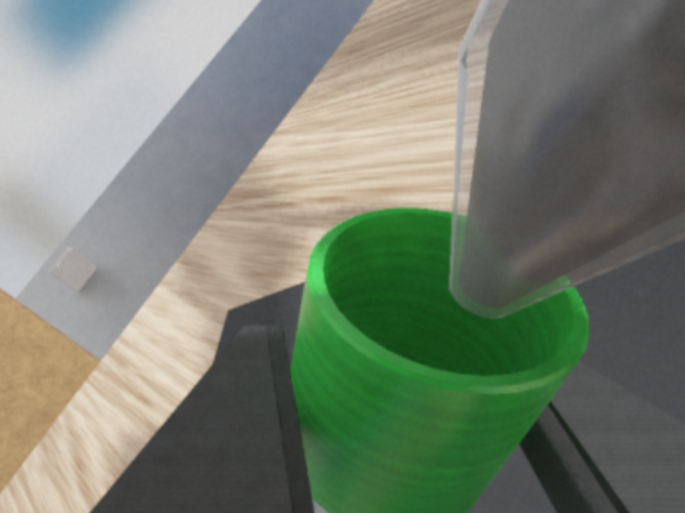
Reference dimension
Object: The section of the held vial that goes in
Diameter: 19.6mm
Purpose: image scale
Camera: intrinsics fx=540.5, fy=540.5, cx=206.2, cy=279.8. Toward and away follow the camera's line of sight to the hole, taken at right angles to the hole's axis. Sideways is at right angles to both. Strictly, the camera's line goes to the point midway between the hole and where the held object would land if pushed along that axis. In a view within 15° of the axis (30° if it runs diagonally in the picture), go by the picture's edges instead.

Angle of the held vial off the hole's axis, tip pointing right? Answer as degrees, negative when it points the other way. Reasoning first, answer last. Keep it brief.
Tip at (479, 295)
20 mm back along its center line: (651, 54)
If it were straight, that would be at (597, 45)
The difference has a component of 55.7 px right
At about 20.45 px/mm, that's 55.7 / 20.45 = 2.7 mm
Its rear end leans asin(2.7 / 20) = 8° that way, so its tip points left
Answer: -8
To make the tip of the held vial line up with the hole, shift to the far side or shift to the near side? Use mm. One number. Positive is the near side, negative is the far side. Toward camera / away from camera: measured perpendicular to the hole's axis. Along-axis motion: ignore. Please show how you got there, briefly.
Tip at (479, 295), hole at (441, 281)
Gap along the axis ≈ 1.7 mm
Pushed straight in, it lands at (472, 310)
Its miss has a component of 17.0 px to the near side
Scale that way ≈ 7.32 px/mm
Offset = 17.0 / 7.32 = 2.3 mm
Answer: -2.3
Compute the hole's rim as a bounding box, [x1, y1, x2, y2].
[323, 213, 572, 374]
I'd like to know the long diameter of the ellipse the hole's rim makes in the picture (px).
258
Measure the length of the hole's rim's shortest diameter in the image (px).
150
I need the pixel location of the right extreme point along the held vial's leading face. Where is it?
(508, 310)
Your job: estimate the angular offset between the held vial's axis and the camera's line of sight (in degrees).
54
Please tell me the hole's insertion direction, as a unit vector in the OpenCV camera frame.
[0.00, 0.74, 0.67]
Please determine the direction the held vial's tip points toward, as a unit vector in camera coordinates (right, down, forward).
[-0.13, 0.70, 0.70]
